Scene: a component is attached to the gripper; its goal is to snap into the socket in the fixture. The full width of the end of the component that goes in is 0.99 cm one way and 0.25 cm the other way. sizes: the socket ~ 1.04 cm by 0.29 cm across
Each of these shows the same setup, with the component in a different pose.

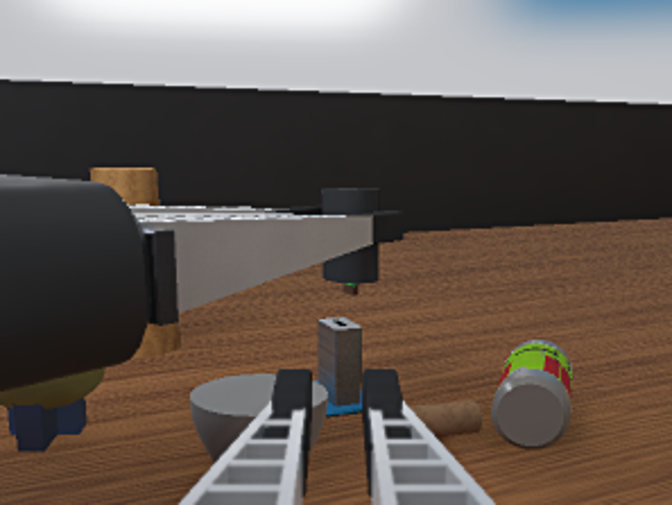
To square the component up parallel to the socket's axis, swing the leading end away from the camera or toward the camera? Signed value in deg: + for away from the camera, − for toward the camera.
2.1

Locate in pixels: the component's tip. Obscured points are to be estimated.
(350, 293)

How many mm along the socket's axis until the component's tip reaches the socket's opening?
10 mm

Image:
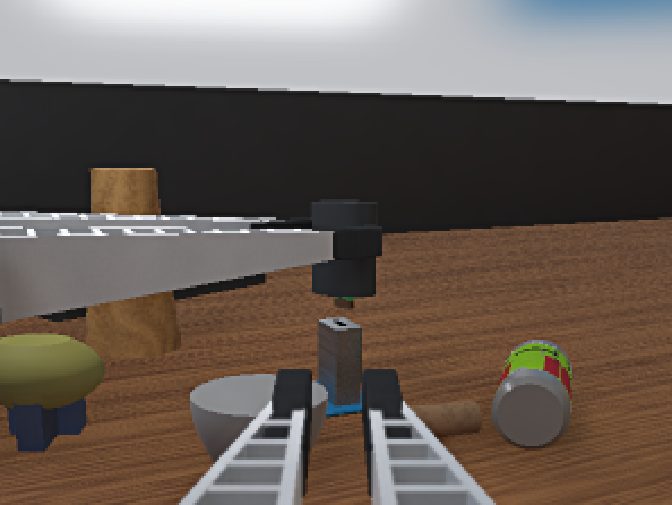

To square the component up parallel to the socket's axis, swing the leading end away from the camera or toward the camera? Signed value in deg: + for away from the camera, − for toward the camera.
2.3

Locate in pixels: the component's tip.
(343, 307)

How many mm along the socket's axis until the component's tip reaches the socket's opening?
6 mm

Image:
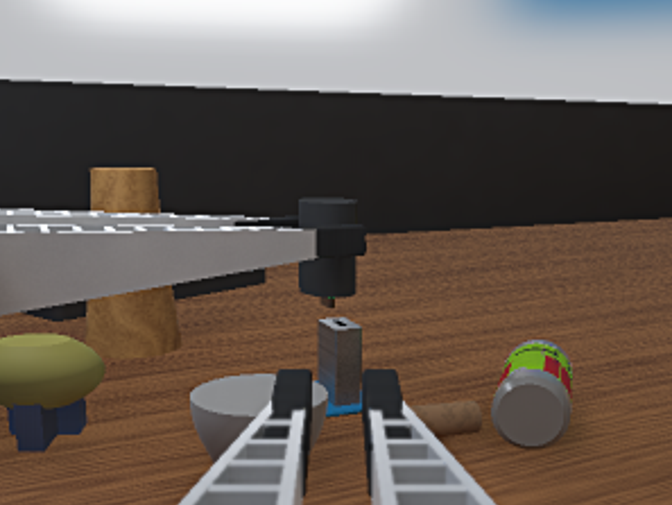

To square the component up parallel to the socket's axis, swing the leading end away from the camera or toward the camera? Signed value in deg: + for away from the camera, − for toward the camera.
0.0

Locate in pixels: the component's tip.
(327, 305)

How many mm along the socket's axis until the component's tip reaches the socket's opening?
7 mm

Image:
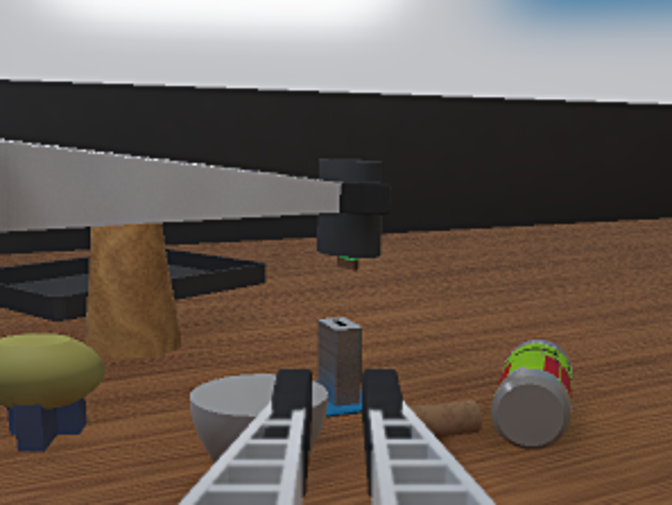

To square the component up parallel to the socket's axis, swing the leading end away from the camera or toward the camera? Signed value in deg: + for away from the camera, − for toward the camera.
0.4

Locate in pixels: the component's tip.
(347, 268)

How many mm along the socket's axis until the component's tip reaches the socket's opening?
20 mm

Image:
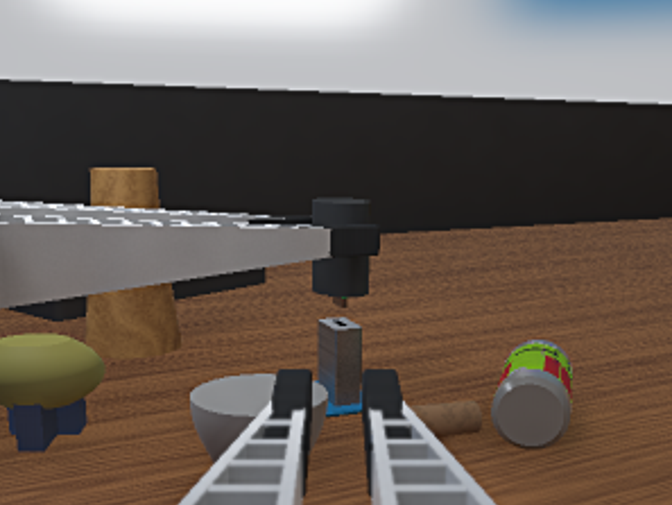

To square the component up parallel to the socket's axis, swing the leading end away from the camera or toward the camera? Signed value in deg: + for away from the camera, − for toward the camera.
0.0

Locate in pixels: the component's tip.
(340, 305)

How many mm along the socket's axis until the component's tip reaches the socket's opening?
7 mm

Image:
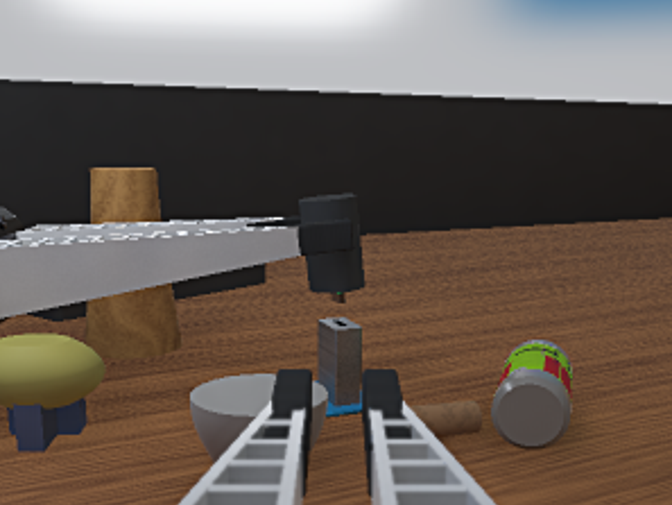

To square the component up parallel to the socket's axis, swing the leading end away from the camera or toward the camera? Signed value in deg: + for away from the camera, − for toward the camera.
0.2

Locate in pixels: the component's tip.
(338, 301)

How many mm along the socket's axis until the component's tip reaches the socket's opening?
8 mm

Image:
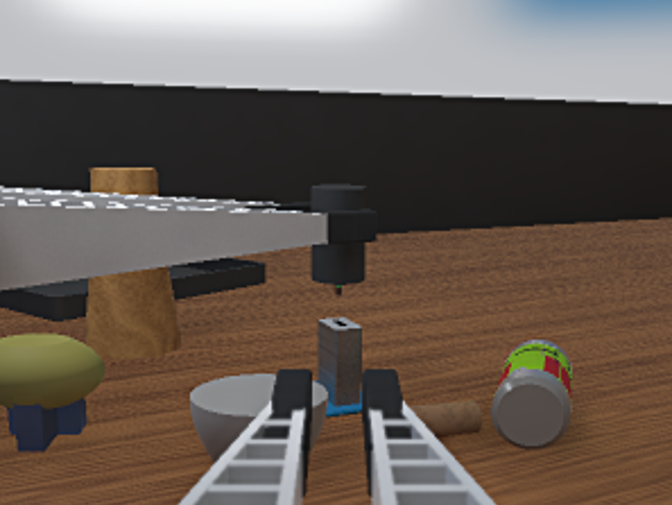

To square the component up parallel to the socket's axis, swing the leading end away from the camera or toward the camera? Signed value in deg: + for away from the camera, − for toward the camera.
0.0

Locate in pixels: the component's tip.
(337, 293)

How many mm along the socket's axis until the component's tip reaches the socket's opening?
11 mm

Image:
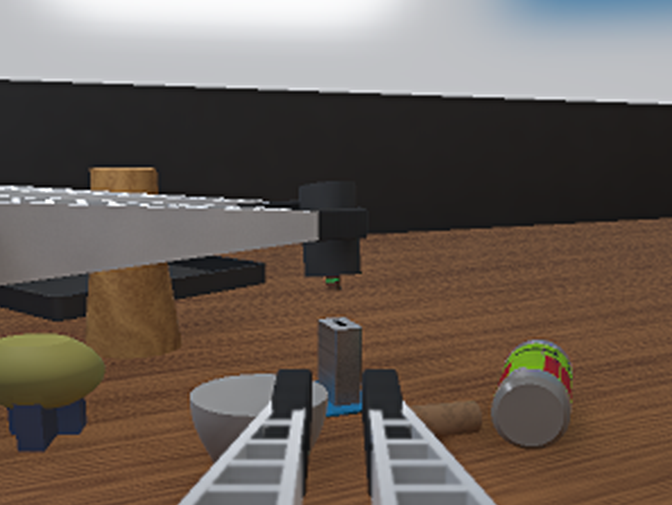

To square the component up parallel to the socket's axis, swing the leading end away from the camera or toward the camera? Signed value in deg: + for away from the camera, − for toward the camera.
9.3

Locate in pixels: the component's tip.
(334, 291)

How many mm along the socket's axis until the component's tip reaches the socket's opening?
12 mm
